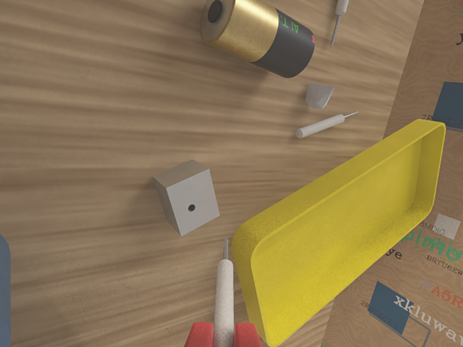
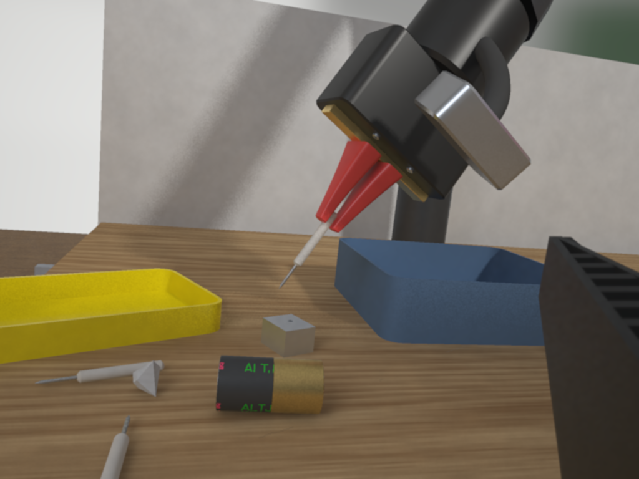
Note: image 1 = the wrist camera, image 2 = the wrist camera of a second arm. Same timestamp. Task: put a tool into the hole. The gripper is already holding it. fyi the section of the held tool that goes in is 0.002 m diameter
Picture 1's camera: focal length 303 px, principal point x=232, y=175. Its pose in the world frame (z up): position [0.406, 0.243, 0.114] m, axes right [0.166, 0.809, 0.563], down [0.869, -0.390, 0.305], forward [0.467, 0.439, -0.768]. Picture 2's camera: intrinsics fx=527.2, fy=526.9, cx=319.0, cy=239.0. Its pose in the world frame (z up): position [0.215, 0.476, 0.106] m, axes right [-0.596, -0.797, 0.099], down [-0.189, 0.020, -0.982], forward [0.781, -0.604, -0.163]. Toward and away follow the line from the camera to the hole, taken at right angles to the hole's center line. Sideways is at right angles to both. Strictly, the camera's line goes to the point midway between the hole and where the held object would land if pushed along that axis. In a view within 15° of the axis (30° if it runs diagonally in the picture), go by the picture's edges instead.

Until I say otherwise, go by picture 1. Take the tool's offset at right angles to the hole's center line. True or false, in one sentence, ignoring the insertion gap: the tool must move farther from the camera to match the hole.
False, it must not move farther from the camera.
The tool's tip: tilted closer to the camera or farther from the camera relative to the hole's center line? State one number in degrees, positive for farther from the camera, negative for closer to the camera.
24
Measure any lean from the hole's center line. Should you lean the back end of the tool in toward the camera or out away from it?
away
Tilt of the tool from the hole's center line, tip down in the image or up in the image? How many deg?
up, 25°
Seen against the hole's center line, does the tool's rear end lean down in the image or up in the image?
down
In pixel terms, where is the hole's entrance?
x=191, y=207
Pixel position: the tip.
x=226, y=237
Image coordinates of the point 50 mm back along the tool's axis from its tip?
x=223, y=329
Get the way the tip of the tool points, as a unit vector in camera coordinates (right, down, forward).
[-0.01, -0.36, 0.93]
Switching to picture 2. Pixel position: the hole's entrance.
x=290, y=321
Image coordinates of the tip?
x=278, y=288
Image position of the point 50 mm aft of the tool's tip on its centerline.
x=323, y=227
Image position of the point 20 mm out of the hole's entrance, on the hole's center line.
x=293, y=291
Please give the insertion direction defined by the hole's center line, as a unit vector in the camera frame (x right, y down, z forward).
[-0.10, 0.98, 0.16]
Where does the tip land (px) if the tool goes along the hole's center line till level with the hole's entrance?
x=276, y=317
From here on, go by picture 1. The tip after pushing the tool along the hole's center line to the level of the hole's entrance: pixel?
x=204, y=218
